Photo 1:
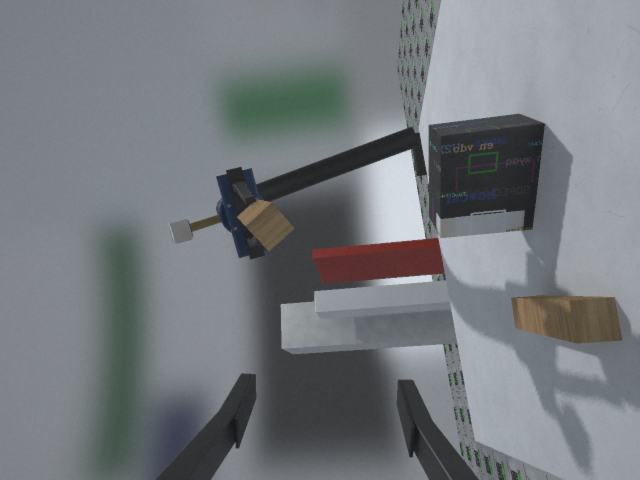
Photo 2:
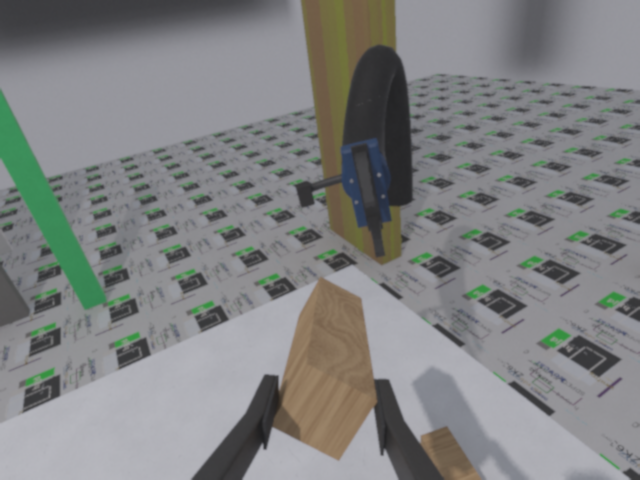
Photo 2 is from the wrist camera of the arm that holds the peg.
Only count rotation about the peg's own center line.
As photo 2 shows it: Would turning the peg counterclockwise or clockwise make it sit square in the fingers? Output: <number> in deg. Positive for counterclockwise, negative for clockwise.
27.4
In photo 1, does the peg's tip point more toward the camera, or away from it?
Toward
